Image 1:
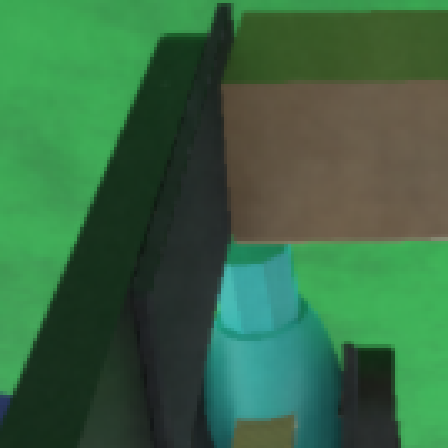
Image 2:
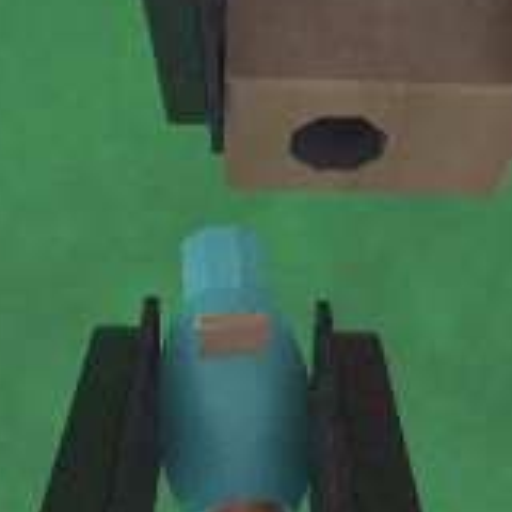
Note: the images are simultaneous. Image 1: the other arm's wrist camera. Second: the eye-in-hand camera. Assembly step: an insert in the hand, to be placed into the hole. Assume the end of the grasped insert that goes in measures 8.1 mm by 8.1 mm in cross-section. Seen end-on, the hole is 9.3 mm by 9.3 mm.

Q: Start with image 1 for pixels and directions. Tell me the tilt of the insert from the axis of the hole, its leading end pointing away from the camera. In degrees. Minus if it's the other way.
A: 3
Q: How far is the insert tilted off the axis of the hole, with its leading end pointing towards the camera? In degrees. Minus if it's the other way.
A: -3
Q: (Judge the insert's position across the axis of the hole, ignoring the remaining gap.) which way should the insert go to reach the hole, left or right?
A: right
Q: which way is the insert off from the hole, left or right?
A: left
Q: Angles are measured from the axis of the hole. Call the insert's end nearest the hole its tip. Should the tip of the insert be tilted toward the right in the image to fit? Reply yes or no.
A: yes
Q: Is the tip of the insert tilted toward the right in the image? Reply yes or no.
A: no
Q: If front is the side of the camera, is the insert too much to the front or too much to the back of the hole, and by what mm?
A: Too much to the back, 6.7 mm.
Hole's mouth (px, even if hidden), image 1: (360, 197)
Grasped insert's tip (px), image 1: (250, 248)
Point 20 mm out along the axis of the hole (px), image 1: (363, 366)
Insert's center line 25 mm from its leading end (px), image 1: (283, 444)
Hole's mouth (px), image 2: (337, 145)
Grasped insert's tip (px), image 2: (220, 247)
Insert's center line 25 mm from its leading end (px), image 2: (239, 472)
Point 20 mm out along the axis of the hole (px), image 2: (339, 323)
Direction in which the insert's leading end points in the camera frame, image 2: [-0.09, -0.92, 0.39]
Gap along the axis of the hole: 8.9 mm
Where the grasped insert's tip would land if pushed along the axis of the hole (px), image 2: (222, 174)
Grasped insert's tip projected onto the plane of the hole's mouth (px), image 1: (245, 172)
